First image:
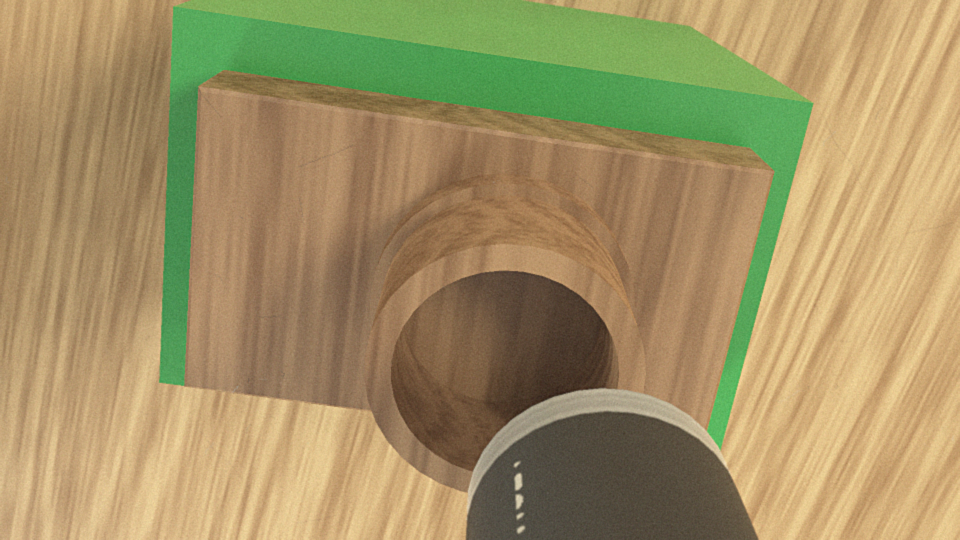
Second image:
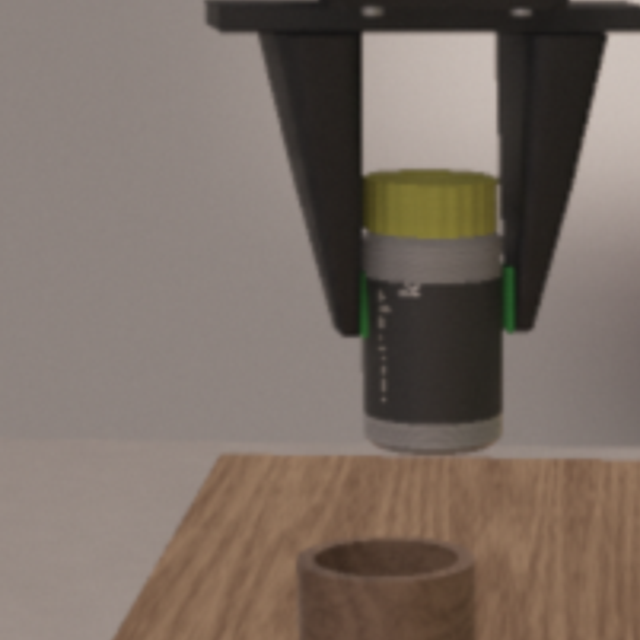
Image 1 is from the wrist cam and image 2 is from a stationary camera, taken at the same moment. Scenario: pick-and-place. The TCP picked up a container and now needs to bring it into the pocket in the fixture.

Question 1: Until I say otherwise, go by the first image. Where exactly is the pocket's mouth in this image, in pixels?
(504, 377)

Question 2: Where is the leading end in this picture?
(597, 497)

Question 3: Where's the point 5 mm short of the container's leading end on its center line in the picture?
(601, 520)

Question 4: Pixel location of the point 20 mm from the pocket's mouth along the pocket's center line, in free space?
(507, 443)

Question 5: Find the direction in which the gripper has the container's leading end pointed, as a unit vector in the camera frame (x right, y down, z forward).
[0.01, -0.35, 0.94]

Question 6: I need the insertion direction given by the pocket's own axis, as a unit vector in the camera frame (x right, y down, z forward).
[0.01, -0.35, 0.94]

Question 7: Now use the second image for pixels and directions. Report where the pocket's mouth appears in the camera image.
(386, 557)

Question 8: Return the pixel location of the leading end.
(433, 441)

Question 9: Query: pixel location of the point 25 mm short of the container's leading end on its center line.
(432, 339)

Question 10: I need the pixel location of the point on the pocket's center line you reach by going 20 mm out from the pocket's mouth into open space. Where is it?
(385, 478)

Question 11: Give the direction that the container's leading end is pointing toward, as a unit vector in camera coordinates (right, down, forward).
[-0.02, 0.94, 0.34]

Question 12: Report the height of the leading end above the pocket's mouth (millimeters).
29.1 mm

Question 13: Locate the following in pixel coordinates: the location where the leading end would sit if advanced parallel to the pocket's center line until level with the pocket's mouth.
(434, 557)

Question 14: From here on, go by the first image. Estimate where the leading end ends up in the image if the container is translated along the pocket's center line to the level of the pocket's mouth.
(578, 392)

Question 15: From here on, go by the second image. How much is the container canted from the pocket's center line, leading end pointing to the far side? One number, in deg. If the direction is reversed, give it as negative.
0

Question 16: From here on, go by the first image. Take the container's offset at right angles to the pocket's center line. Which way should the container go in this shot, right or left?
It should go left.
